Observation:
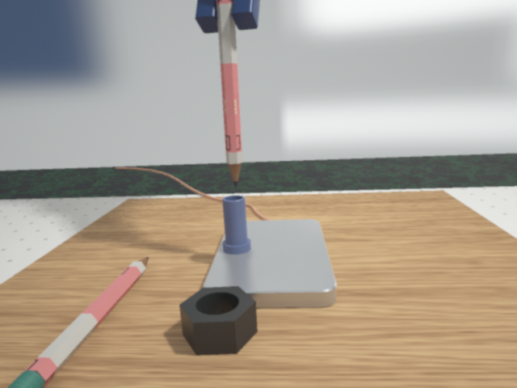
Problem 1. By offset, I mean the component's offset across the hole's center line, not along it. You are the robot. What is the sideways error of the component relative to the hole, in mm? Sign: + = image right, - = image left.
+2 mm
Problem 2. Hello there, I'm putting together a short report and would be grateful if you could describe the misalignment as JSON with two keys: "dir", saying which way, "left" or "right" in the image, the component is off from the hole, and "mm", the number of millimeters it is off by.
{"dir": "right", "mm": 2}
